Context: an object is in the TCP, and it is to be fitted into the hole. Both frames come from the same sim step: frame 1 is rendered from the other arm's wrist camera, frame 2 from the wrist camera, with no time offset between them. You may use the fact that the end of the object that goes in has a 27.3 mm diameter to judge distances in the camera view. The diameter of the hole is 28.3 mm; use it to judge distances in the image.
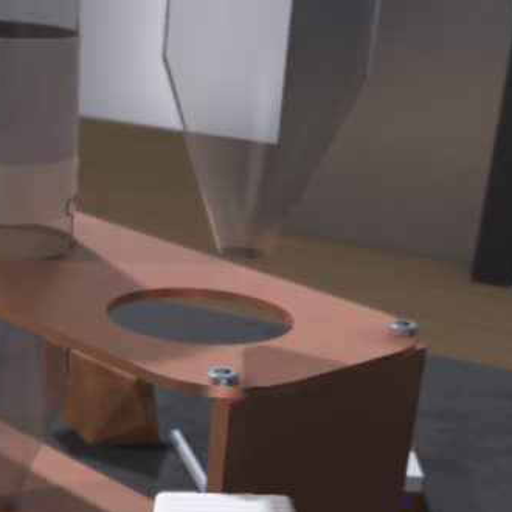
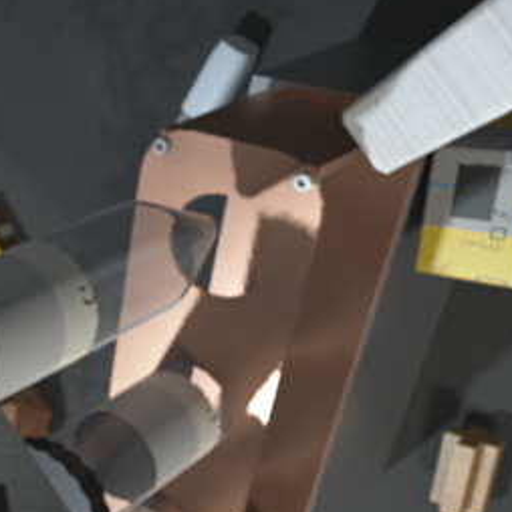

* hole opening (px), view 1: [200, 314]
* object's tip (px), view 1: [243, 252]
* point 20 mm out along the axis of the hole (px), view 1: [210, 178]
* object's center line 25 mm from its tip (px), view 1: [265, 63]
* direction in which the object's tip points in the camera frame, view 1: [-0.09, 0.89, 0.44]
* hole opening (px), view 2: [217, 246]
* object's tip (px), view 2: [204, 228]
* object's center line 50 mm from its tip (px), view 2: [68, 292]
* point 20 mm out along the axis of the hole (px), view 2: [172, 270]
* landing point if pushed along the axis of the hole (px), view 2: [230, 215]
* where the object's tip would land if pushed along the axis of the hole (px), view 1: [236, 333]
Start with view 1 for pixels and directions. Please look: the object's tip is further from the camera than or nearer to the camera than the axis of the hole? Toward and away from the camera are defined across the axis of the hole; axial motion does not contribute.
nearer
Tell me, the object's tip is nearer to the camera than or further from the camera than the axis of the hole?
nearer
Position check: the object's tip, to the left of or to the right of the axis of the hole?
right
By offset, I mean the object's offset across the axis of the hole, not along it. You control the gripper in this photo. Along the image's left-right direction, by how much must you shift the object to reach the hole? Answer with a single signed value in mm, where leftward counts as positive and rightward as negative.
+5 mm
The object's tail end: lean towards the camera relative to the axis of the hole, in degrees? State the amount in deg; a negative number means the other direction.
-1
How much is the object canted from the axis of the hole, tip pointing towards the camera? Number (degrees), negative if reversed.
1
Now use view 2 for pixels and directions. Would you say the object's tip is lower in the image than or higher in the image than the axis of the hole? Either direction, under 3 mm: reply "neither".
higher
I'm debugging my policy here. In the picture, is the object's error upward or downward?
Upward
